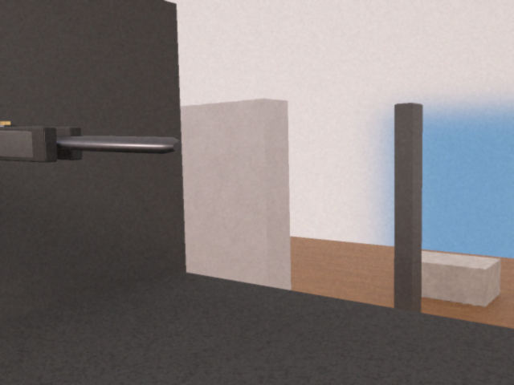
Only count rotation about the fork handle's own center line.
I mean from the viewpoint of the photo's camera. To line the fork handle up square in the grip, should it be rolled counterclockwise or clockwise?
Clockwise
